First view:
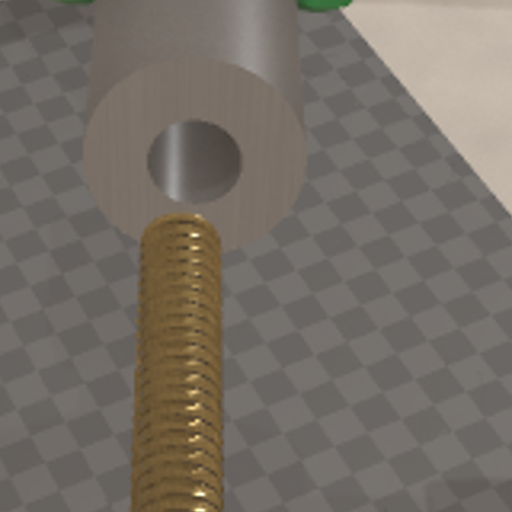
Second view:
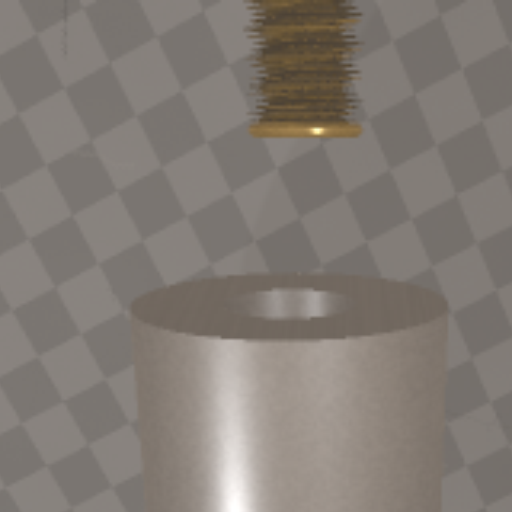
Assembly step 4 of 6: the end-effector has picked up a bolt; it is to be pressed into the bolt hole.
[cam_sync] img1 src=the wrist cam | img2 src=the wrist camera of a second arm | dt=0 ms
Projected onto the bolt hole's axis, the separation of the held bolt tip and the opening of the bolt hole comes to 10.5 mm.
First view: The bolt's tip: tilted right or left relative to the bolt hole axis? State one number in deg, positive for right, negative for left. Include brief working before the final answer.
Tip at [180, 242]
20 mm back along its center line: [178, 402]
If it were straight, that would be at [177, 388]
The difference has a component of 0.5 px right
At about 11.38 px/mm, that's 0.5 / 11.38 = 0.0 mm
Its back end leans asin(0.0 / 20) = 0° that way
So: 0
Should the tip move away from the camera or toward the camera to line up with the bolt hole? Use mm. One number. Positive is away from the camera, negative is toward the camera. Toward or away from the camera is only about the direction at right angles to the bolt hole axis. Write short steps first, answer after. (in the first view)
The first view: tip at [180, 242], bolt hole at [194, 163]
The second view: tip at [305, 137], bolt hole at [289, 303]
Let g be the gap along the axis, d the offset away from the first view's camera, and s the offset to the right in the first view
s ≈ -1.3 mm
In the first view it looks 7.1 mm out along the axis: 0.57 g + 0.83 d + 0.01 s = 7.1
In the second view it looks 10.5 mm out along the axis: 0.98 g + 0.2 d + 0.01 s = 10.5
Solving: g = 10.4 mm, d = 1.4 mm
So: -1.4
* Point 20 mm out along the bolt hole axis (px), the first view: [193, 296]
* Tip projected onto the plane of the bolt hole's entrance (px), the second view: [308, 299]
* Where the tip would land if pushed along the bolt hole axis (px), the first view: [182, 175]
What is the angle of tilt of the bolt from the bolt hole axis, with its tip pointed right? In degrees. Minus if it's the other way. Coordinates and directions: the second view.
0
